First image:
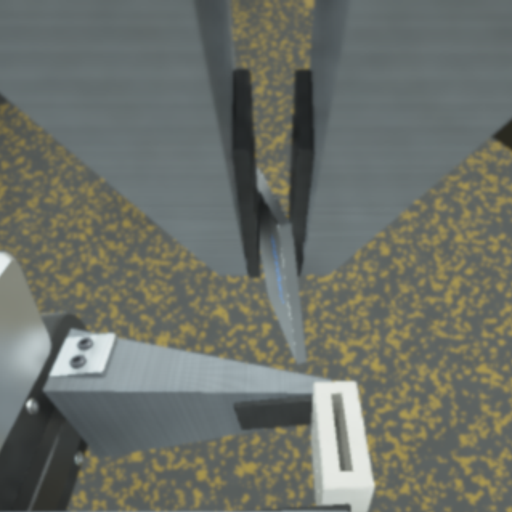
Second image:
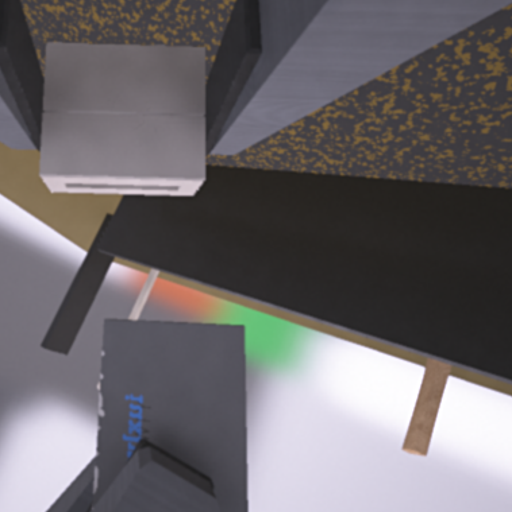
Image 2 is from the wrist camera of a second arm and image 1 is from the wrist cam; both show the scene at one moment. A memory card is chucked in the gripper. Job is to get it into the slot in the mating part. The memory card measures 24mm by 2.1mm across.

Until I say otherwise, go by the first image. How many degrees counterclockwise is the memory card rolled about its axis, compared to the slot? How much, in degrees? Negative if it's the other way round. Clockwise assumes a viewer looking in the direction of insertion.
15
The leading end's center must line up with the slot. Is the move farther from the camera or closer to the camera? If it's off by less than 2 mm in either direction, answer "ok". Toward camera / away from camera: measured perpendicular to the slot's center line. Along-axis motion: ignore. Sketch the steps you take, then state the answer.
The first image: leading end at [286, 327], slot at [341, 429]
The second image: leading end at [171, 321], slot at [122, 186]
Let g be the gap along the axis, d the offset away from the first image's camera, and s the offset to the right in the first image
s ≈ -14.8 mm
In the first image it looks 21.2 mm out along the axis: 0.58 g + 0.81 d + 0.09 s = 21.2
In the second image it looks 22.9 mm out along the axis: 0.96 g + 0.03 d + 0.28 s = 22.9
Solving: g = 27.9 mm, d = 7.8 mm
Final answer: Closer
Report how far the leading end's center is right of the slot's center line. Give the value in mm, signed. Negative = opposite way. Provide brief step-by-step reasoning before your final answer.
Leading end at [286, 327], slot at [341, 429]
Gap along the axis ≈ 28.0 mm
Pushed straight in, it lands at [287, 403]
Its miss has a component of 54.5 px left
Scale that way ≈ 3.69 px/mm
Offset = 54.5 / 3.69 = 14.8 mm
Final answer: -14.8
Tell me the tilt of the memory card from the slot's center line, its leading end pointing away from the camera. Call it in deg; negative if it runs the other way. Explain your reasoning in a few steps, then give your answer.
If it were straight, the memory card would be seen about 49° from end-on
It's seen about 47° from end-on
Its rear end leans 49 - 47 = 2° closer to the camera, so its leading end points farther from the camera
Final answer: 2
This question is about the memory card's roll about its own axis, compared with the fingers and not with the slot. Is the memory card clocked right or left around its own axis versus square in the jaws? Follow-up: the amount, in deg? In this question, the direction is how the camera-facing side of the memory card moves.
Right, 15 deg
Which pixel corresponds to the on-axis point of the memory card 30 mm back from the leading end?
[267, 202]
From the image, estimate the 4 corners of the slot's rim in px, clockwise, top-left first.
[330, 392], [342, 392], [353, 471], [339, 472]
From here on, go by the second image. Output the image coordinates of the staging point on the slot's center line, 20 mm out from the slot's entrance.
[119, 277]
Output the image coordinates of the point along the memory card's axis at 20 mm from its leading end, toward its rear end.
[168, 446]
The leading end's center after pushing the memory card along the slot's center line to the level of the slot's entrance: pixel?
[173, 166]
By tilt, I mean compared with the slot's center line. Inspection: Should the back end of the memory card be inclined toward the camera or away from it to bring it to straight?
The back end should be inclined 5° away from the camera.
